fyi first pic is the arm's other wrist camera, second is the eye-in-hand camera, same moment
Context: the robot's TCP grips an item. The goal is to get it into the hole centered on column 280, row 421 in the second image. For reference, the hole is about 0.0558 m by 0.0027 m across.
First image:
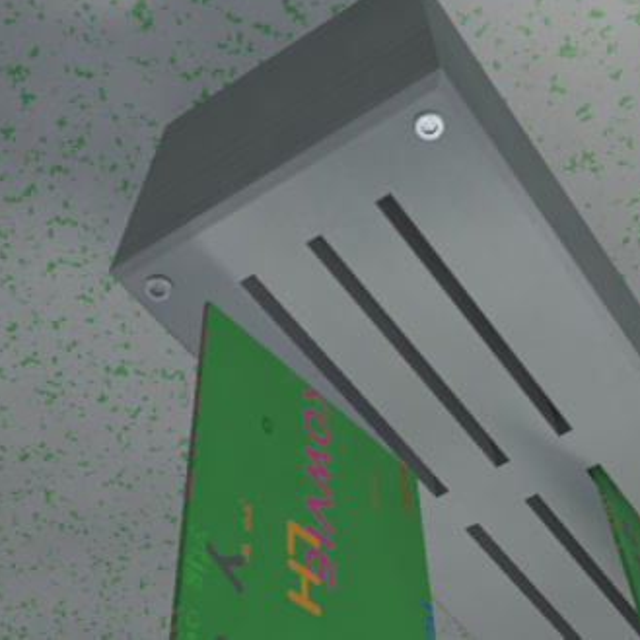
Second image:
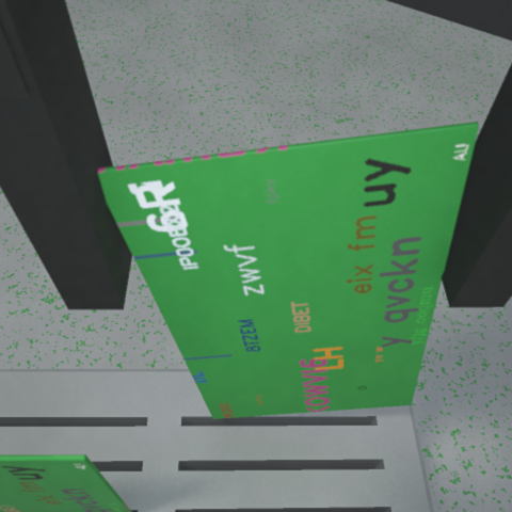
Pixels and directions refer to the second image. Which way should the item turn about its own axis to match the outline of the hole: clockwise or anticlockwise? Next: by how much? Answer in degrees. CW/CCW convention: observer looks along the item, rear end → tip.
0°
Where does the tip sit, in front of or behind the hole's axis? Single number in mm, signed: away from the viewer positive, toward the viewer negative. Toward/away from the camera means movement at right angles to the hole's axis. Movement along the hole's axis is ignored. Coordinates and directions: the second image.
3.0
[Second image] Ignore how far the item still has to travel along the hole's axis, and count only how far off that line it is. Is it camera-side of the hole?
No.
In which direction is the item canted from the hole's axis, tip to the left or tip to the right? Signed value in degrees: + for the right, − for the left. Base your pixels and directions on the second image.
11
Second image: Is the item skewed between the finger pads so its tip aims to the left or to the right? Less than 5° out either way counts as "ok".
Right
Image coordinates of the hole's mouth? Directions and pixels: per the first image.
(351, 394)
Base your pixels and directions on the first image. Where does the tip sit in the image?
(321, 396)
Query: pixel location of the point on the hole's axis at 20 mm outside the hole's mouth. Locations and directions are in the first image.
(353, 496)
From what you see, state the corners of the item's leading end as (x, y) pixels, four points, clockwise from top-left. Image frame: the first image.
(210, 307), (216, 304), (412, 469), (407, 471)
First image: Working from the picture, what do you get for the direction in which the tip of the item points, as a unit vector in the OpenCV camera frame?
[-0.08, -0.60, 0.80]
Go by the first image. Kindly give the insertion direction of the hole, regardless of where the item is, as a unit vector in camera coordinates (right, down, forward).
[-0.05, -0.43, 0.90]
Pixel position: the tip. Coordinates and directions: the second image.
(310, 411)
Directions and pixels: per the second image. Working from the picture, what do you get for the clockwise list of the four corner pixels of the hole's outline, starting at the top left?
(181, 416), (376, 416), (377, 425), (180, 426)
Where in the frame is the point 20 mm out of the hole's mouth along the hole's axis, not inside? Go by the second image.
(286, 393)
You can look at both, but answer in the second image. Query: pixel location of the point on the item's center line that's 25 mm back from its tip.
(304, 365)
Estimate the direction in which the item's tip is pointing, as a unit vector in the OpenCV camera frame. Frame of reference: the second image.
[0.14, 0.62, 0.77]
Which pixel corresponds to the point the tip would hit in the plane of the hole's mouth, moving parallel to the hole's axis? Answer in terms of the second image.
(306, 419)
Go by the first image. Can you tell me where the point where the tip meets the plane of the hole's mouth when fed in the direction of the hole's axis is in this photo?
(322, 365)
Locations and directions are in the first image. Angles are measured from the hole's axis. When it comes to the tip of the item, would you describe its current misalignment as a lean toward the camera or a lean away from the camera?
Toward
